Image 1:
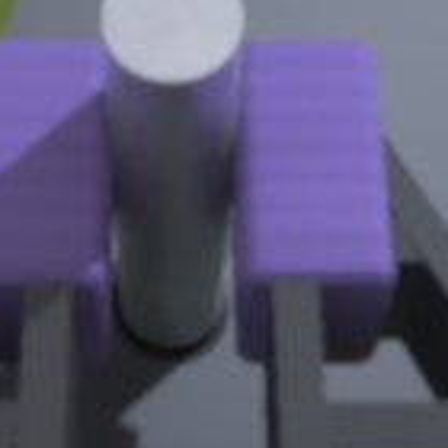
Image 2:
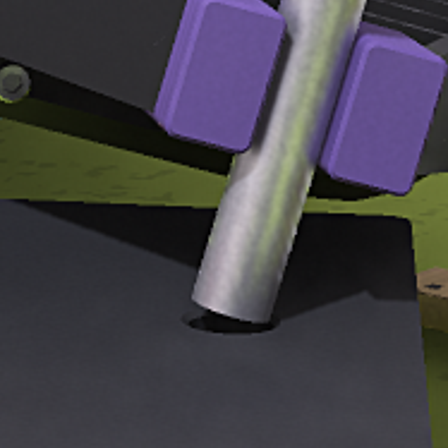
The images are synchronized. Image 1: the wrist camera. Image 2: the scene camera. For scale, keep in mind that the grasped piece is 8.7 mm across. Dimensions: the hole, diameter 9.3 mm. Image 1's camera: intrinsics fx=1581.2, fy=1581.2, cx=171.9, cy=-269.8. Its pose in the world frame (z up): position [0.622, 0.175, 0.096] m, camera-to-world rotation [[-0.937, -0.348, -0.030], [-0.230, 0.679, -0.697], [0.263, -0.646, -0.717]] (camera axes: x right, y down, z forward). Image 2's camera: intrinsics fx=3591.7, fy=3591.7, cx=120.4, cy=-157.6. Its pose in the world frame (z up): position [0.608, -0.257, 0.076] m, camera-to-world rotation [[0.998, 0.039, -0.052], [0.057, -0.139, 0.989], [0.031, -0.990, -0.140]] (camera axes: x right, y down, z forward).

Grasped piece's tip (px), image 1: [172, 293]
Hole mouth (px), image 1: [166, 300]
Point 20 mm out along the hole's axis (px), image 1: [237, 194]
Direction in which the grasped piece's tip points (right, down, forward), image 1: [0.00, 0.65, 0.76]
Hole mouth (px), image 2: [230, 320]
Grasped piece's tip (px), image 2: [230, 308]
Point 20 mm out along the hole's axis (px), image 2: [237, 137]
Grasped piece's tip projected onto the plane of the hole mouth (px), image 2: [229, 320]
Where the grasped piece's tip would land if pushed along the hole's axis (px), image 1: [168, 299]
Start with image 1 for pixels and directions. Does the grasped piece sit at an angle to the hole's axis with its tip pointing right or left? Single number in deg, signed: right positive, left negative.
15
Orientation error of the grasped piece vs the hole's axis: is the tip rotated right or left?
Right
